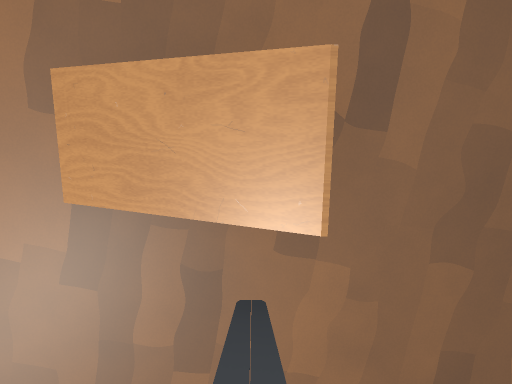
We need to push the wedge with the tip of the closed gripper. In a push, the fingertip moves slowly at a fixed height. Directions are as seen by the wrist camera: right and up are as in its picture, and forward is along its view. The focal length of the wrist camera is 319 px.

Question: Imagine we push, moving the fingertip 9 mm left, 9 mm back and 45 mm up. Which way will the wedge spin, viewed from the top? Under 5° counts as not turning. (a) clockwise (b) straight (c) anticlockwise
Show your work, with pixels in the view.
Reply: The push goes from (251, 304) to (224, 183).
In the view, it goes mostly up.
The center of mass is at (216, 141). Projected to the push's height, it's at (212, 142).
The push's line passes through the center of mass.
Pushing up, through the center of mass, slides it with almost no turn.
Answer: b

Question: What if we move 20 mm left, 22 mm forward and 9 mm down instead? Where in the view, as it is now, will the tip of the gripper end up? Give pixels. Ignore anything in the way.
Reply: (207, 307)

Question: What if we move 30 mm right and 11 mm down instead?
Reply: (332, 332)
